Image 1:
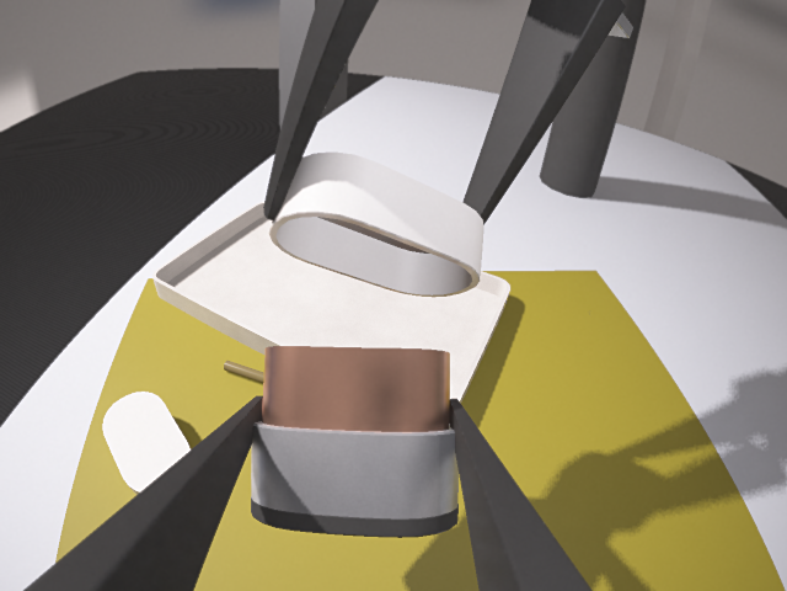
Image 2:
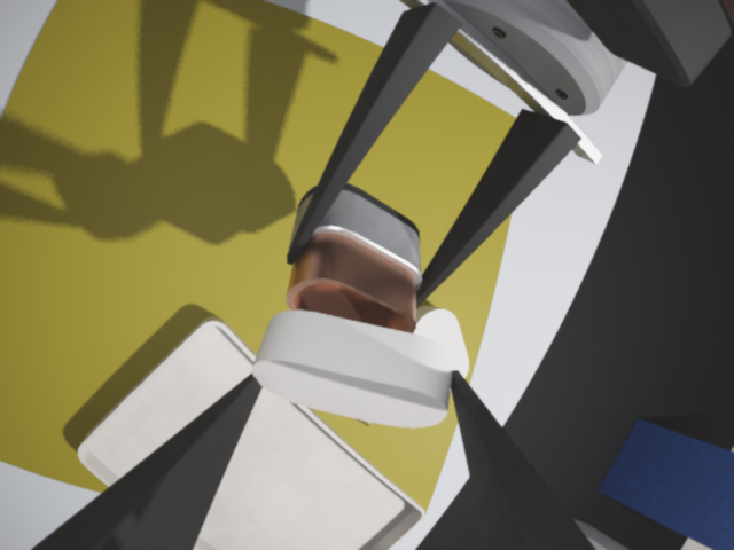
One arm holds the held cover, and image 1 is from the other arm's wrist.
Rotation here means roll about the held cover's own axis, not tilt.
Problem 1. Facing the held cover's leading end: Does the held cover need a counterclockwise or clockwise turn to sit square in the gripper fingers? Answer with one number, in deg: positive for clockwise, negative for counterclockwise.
+8.6
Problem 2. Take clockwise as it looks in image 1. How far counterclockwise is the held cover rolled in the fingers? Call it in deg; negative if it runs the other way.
+8.6
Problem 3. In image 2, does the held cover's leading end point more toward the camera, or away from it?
away
